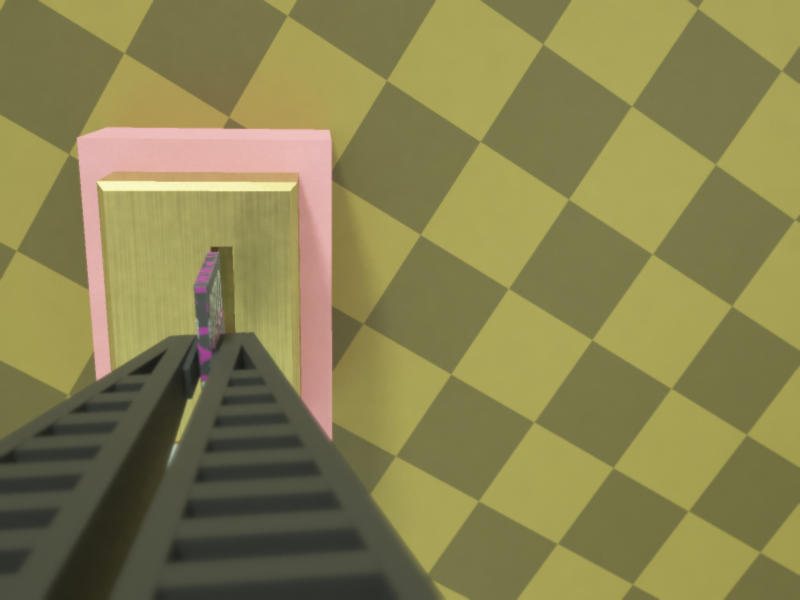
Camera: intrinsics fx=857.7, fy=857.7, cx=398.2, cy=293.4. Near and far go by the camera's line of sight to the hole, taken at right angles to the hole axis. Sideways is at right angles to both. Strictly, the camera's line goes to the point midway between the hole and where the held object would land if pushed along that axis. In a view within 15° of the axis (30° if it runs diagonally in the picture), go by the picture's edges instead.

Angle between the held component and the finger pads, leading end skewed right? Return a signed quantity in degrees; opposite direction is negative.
-3
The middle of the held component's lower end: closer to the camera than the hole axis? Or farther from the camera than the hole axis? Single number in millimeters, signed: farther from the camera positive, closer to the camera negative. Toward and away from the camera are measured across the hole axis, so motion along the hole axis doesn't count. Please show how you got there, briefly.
Leading end at (217, 315), hole at (223, 311)
Gap along the axis ≈ 10.6 mm
Pushed straight in, it lands at (223, 299)
Its miss has a component of 11.3 px closer to the camera
Scale that way ≈ 4.82 px/mm
Offset = 11.3 / 4.82 = 2.3 mm
So: -2.3
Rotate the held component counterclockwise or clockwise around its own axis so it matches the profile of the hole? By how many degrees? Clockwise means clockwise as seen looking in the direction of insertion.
clockwise, 2°
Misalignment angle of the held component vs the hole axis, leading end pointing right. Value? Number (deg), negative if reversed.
-2
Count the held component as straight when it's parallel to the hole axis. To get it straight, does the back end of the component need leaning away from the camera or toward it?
Away from the camera
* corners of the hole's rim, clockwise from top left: (210, 247), (232, 247), (236, 373), (215, 373)
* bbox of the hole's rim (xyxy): [210, 247, 236, 373]
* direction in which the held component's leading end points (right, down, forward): [-0.15, -0.20, 0.97]
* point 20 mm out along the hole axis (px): (211, 344)
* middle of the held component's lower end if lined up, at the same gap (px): (217, 327)
